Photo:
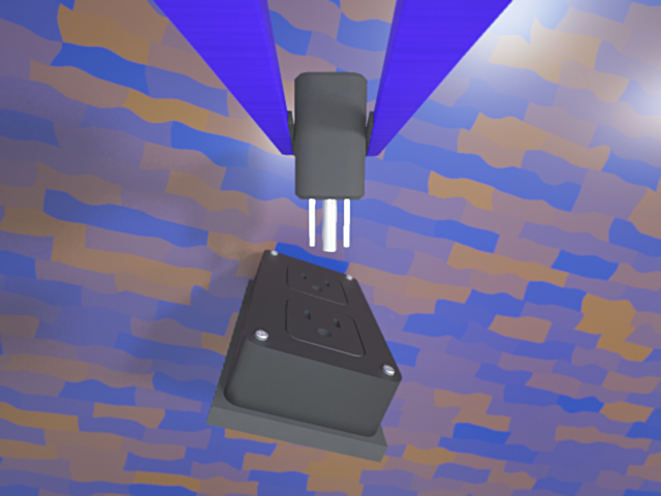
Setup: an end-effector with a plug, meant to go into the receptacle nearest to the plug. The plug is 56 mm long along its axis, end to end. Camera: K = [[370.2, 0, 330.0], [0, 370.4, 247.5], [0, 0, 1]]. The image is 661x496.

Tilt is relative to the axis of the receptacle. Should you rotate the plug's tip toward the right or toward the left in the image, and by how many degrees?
Toward the left, 20°

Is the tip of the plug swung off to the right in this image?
Yes.

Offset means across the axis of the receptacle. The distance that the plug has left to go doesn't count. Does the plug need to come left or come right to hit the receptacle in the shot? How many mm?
Right, 9 mm

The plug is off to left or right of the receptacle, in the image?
Left

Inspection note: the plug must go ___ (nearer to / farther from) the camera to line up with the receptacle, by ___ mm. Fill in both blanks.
Farther from, 2 mm
